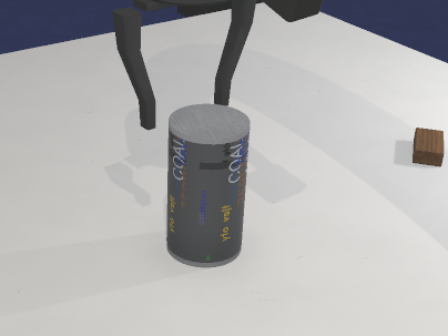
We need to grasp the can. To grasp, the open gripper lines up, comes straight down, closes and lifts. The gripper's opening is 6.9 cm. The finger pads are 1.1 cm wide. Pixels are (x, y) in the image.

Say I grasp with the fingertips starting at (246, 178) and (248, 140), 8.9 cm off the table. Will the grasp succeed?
No.
